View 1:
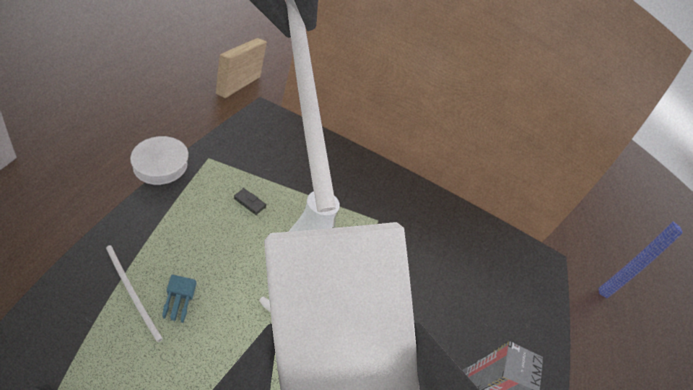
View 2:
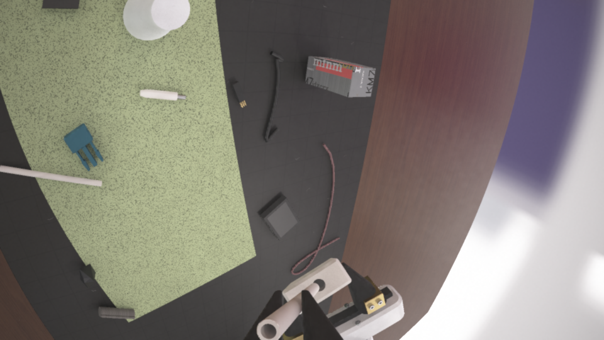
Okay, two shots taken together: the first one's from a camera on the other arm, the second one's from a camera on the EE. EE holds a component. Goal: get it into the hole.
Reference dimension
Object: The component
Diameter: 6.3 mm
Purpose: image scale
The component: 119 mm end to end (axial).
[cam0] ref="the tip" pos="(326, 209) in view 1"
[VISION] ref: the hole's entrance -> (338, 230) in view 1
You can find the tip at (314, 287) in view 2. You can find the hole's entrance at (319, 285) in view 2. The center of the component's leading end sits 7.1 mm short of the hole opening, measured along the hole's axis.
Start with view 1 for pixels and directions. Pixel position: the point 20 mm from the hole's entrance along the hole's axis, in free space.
(332, 170)

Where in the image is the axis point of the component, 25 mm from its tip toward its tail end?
(315, 140)

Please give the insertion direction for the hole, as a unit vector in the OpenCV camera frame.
[0.10, 0.98, -0.19]

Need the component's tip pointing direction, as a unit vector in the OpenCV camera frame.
[0.18, 0.96, -0.23]

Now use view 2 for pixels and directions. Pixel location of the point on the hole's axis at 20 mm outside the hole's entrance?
(319, 288)

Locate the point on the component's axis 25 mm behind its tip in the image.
(309, 292)

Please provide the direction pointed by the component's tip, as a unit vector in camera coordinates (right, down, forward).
[0.13, 0.28, 0.95]

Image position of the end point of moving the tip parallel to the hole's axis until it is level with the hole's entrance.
(314, 286)

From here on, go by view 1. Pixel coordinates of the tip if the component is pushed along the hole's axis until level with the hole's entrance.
(328, 231)

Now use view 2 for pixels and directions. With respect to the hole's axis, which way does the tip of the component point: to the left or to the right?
Right

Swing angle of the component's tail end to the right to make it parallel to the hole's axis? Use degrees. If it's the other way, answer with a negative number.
5

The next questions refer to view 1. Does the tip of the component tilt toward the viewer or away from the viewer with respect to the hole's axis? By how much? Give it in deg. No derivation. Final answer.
3 degrees toward

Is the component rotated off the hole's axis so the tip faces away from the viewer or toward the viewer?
Toward
